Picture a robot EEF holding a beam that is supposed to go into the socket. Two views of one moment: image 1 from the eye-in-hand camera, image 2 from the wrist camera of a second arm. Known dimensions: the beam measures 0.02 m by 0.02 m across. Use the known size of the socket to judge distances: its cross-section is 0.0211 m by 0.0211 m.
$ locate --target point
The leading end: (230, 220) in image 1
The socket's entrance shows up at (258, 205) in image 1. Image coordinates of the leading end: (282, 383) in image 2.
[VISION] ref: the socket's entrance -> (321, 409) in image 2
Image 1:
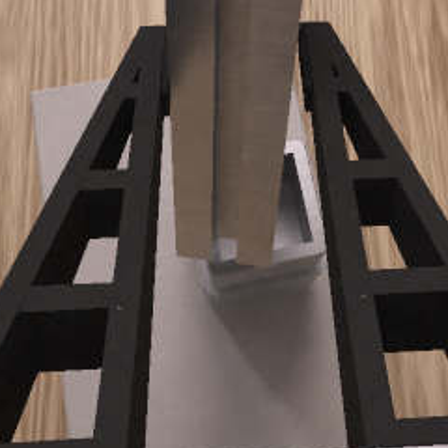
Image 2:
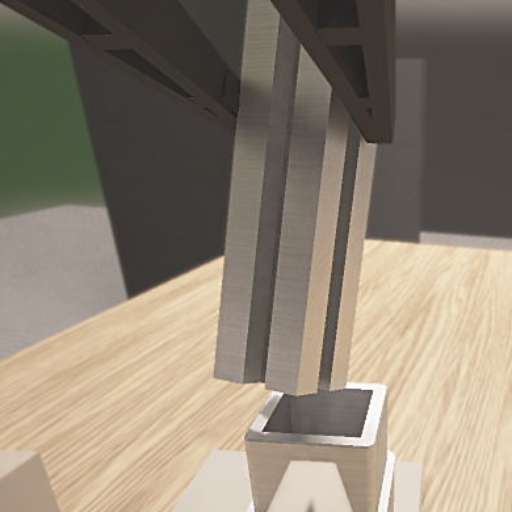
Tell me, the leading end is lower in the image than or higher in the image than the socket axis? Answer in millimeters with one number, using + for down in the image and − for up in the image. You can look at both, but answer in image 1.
5
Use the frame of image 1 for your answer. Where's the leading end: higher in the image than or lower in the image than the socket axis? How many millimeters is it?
lower, 5 mm
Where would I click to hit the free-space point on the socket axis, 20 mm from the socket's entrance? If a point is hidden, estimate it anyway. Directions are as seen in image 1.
(261, 186)
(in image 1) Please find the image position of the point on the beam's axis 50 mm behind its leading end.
(237, 66)
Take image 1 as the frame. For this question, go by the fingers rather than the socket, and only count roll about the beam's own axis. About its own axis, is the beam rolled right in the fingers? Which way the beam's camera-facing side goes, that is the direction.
no
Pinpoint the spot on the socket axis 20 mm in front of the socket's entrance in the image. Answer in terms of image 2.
(316, 326)
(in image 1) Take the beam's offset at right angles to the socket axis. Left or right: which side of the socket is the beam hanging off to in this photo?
left
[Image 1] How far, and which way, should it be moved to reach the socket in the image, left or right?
6 mm right
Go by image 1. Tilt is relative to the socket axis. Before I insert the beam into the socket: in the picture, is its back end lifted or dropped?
Lifted
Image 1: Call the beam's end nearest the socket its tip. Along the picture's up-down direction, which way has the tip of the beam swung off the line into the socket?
Downward
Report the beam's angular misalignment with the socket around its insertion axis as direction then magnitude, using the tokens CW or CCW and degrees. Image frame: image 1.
CW 19
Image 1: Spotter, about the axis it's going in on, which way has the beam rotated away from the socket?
Clockwise
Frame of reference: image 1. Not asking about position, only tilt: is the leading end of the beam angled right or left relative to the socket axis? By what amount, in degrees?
0°
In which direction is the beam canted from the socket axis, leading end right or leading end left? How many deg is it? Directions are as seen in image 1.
0°
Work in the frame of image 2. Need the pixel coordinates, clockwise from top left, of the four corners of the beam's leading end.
(212, 378), (271, 373), (345, 388), (296, 395)
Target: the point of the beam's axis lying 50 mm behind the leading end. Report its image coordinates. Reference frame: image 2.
(309, 139)
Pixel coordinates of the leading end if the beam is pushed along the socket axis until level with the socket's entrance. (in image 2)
(285, 415)
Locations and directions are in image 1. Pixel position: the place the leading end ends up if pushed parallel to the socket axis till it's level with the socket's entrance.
(230, 227)
